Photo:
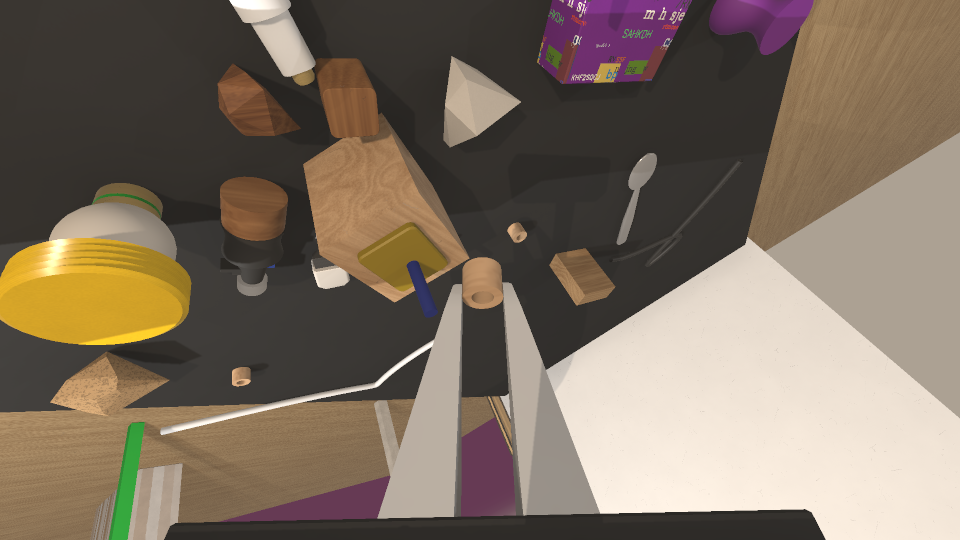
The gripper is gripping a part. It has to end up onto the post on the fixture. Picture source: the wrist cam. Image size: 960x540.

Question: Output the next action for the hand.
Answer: Swing the part's tail end 21° to the right and 7° further from the camera, pivoting on its leading end. Move the part 0.0253 m to the left and 0.0367 m further from the camera. Then push it straight on.
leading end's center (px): (481, 269)
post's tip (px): (431, 313)
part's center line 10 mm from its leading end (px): (482, 292)
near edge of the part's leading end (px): (479, 256)
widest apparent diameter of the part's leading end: 38 px
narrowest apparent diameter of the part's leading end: 24 px
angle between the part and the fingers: 0°
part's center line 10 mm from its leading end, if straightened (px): (493, 291)
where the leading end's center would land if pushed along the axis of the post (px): (468, 243)
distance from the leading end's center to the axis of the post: 0.0446 m
